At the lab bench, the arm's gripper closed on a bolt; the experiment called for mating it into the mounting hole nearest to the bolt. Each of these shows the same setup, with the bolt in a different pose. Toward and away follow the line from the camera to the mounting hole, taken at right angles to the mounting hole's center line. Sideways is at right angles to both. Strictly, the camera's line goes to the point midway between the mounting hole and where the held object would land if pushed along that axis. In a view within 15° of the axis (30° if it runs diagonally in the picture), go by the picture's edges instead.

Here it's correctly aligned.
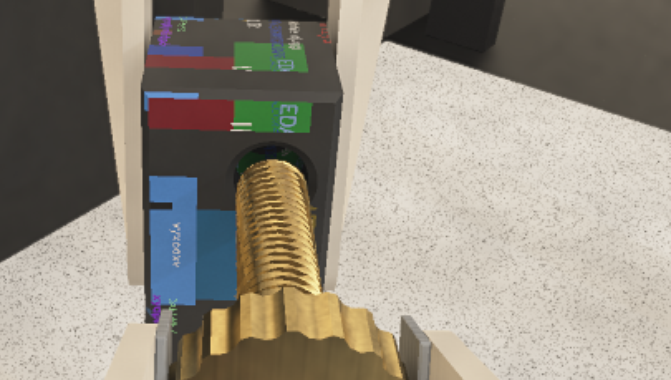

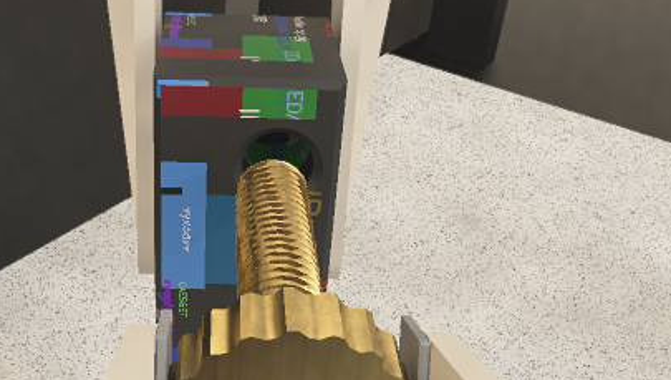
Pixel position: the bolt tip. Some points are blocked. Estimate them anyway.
(271, 189)
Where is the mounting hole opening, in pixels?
(278, 168)
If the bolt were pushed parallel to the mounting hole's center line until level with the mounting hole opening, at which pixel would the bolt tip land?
(269, 165)
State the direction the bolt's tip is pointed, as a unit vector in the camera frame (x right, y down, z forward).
[-0.01, -0.50, 0.86]
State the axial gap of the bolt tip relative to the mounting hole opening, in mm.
11.3 mm

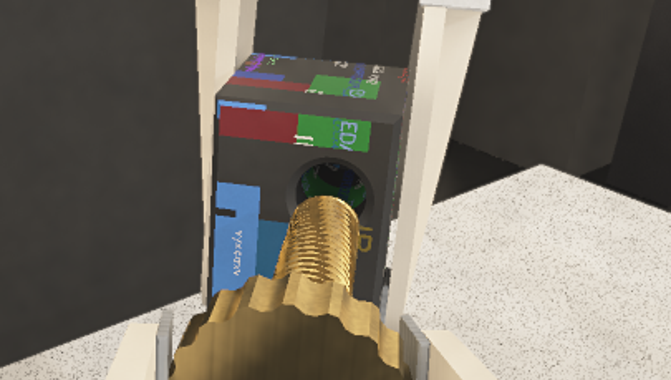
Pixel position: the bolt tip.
(324, 226)
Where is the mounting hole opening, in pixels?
(329, 199)
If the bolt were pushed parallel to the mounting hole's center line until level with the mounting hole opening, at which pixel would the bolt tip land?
(330, 209)
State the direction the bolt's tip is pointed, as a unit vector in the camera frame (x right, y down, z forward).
[0.16, -0.36, 0.92]
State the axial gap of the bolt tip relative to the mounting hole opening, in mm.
10.4 mm

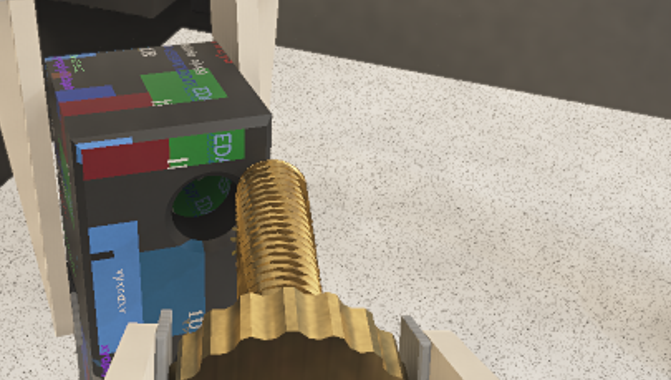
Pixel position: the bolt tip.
(271, 189)
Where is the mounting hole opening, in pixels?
(210, 213)
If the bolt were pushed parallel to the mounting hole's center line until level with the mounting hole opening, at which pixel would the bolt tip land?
(268, 184)
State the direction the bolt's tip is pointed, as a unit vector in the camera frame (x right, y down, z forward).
[-0.01, -0.50, 0.86]
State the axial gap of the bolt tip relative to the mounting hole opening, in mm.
2.2 mm
